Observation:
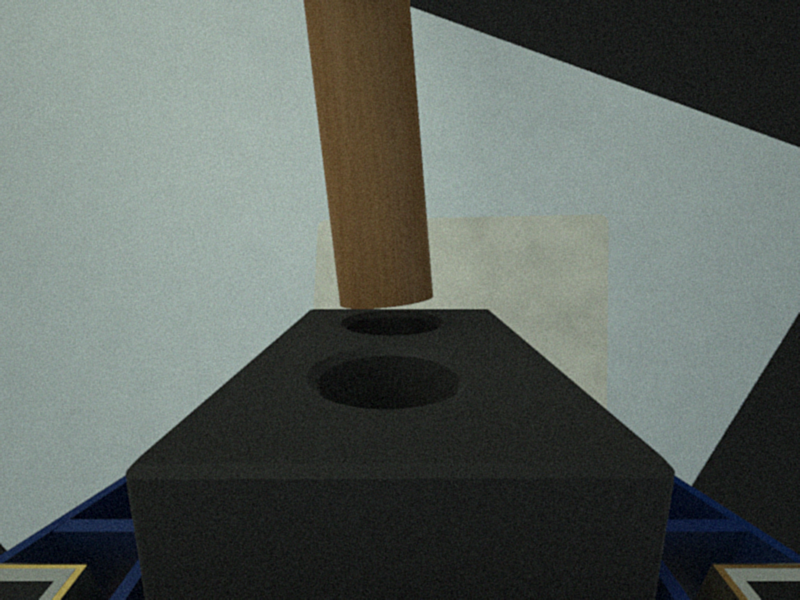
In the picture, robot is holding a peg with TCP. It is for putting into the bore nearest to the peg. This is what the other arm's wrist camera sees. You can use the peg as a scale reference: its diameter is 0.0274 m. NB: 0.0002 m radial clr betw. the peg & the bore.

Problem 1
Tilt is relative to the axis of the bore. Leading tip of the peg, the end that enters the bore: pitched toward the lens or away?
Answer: Toward the lens
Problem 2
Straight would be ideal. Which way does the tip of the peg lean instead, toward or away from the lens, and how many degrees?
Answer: Toward the lens, 2°
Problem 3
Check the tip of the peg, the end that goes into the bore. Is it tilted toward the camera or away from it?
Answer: Toward the camera
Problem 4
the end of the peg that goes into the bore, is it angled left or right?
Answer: right
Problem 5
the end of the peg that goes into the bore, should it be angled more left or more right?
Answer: left
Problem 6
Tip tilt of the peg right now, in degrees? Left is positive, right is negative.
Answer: -5°
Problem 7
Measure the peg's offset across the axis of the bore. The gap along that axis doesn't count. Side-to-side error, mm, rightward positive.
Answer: -1.6 mm
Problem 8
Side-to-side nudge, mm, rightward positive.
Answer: 1.6 mm
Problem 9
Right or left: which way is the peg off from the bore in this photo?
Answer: It's off to the left.
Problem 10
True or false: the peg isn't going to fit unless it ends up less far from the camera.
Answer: False
